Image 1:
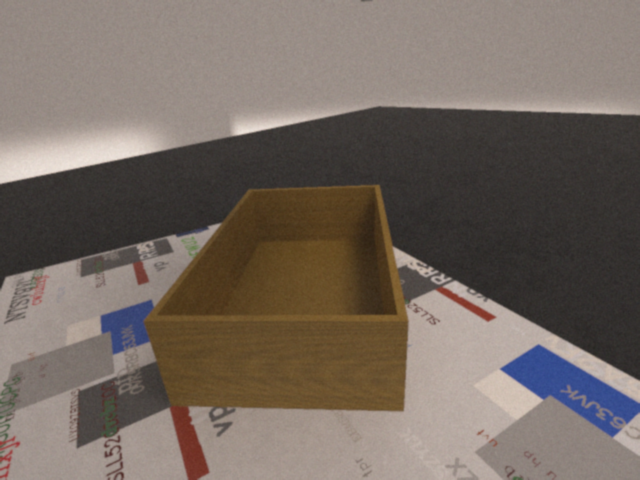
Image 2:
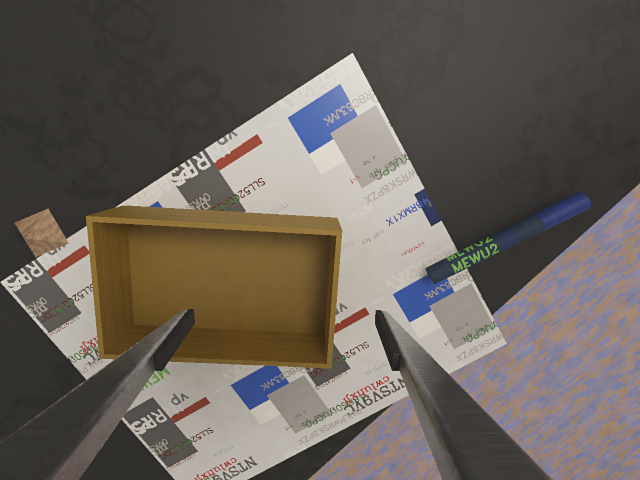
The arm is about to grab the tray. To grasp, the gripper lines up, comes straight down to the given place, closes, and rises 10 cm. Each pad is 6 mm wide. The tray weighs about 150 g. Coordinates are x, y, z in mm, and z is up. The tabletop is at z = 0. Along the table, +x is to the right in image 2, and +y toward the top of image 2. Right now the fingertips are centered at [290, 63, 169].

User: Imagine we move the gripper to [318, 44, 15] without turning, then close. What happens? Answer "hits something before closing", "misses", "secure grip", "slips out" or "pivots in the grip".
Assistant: secure grip
